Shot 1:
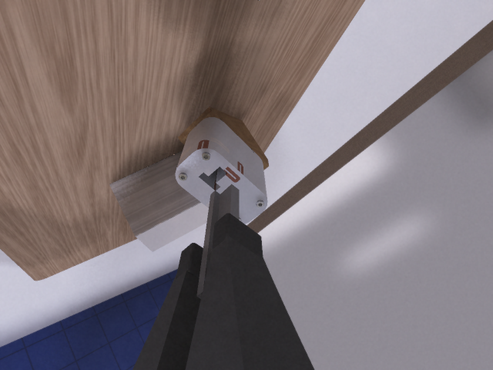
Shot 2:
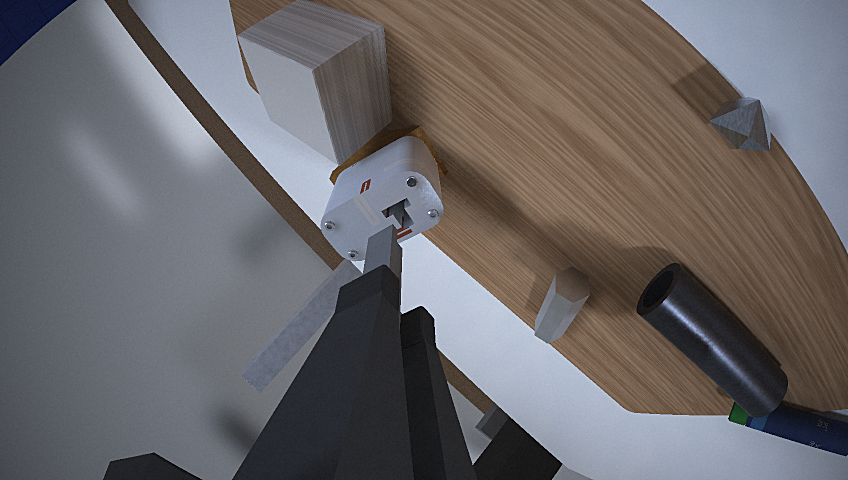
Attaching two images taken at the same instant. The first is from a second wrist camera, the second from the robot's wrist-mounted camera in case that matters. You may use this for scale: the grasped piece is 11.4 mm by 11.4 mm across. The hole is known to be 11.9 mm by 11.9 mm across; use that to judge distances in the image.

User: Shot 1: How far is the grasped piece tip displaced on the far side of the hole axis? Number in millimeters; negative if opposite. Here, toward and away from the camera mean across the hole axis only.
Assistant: 3
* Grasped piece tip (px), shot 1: (227, 194)
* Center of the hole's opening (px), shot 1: (215, 177)
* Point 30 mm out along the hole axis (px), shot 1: (210, 214)
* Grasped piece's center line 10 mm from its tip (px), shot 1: (226, 206)
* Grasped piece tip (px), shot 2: (389, 241)
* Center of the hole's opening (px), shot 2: (401, 215)
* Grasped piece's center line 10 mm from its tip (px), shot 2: (387, 256)
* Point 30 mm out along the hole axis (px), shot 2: (399, 261)
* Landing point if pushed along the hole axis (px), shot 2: (390, 227)
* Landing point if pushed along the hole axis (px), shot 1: (228, 182)
